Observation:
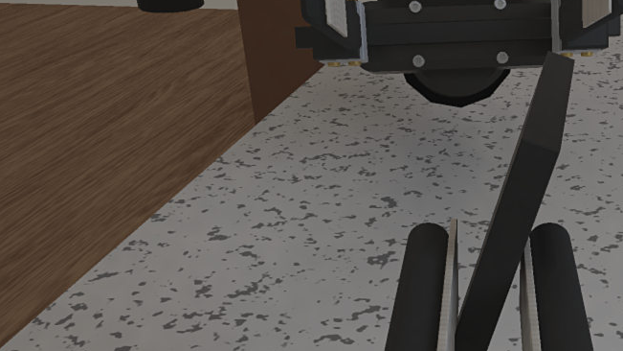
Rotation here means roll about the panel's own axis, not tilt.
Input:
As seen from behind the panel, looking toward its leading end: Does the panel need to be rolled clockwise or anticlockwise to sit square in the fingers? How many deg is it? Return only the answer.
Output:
anticlockwise, 17 degrees

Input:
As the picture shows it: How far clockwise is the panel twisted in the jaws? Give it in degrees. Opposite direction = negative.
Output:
17

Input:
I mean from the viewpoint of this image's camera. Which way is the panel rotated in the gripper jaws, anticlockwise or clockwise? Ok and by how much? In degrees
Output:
clockwise, 17 degrees

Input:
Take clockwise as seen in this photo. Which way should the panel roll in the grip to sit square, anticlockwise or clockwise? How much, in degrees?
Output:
anticlockwise, 17 degrees
